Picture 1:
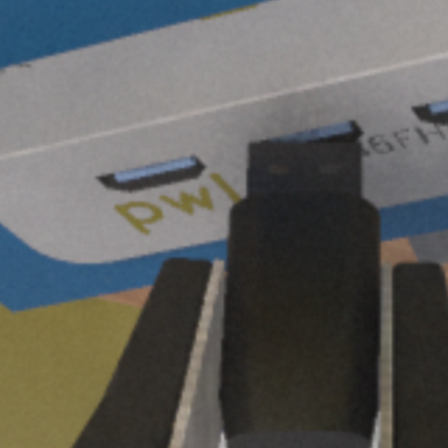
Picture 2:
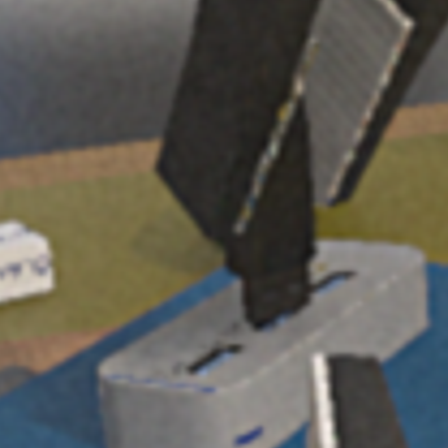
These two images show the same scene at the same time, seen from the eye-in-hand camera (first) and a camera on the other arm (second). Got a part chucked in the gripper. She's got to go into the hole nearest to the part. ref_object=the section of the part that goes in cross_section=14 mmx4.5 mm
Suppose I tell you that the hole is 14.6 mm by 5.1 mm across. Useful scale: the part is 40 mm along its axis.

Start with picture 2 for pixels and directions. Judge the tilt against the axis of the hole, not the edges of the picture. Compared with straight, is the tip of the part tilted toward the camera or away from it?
The tip is tilted 2° away from the camera.
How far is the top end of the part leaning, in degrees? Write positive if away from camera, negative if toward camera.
-2°
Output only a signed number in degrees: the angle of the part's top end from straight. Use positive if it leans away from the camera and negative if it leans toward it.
-2
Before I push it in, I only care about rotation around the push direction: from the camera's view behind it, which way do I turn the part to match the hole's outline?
Counterclockwise
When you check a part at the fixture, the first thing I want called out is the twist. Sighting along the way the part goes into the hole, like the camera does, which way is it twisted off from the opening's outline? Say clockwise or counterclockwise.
clockwise
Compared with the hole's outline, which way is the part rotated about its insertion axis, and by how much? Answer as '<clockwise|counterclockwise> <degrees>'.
clockwise 23
